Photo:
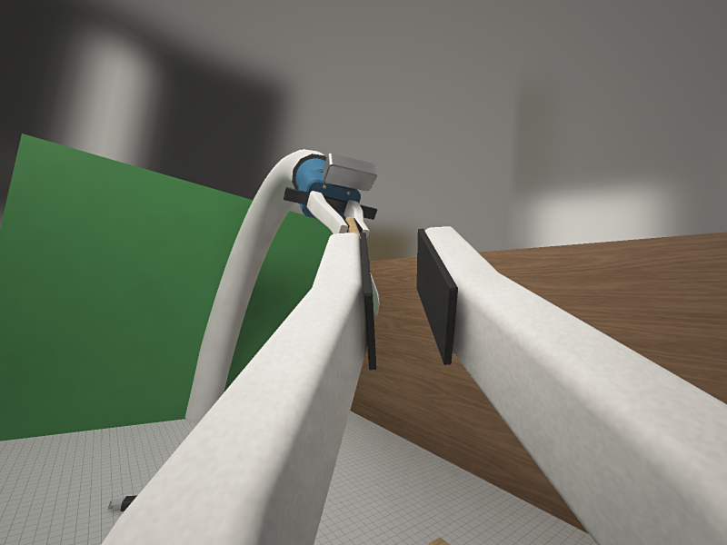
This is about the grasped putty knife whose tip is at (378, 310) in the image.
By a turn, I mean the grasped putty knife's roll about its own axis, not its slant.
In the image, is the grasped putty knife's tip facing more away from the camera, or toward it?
toward
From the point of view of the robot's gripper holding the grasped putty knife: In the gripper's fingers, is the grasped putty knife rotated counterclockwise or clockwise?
clockwise
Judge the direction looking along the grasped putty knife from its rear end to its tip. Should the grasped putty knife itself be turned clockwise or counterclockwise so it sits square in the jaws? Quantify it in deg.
counterclockwise, 15°
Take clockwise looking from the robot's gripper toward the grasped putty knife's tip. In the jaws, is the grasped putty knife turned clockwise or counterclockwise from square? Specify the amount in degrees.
clockwise, 15°
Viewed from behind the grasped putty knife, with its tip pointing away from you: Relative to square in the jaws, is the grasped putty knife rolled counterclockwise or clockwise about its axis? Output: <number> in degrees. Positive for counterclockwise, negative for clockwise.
-15
